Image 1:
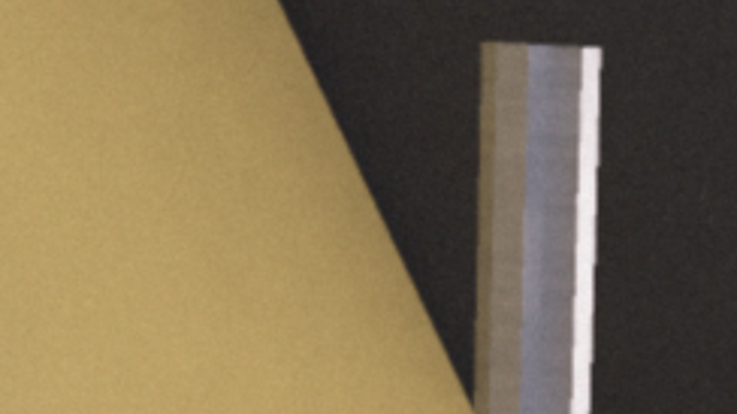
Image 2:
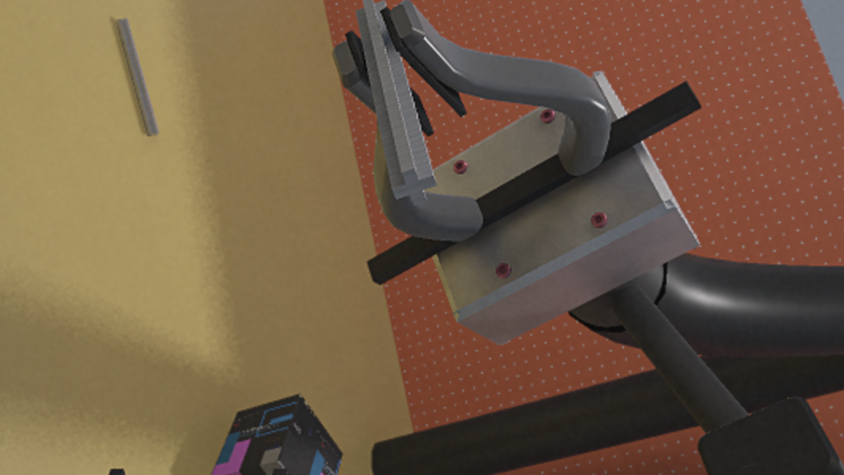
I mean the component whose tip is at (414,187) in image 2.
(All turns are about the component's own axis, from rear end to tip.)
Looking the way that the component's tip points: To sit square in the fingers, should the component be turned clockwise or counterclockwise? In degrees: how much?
16 deg clockwise
